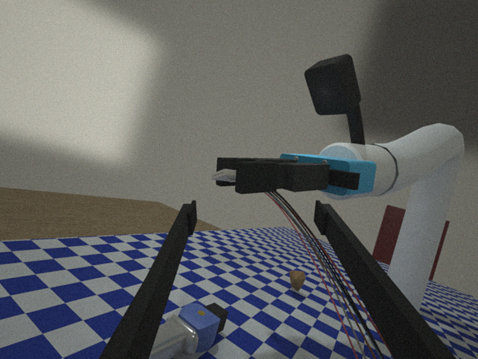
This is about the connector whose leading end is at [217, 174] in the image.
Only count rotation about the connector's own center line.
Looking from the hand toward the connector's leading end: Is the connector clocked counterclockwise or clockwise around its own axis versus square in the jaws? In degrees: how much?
19.5° clockwise
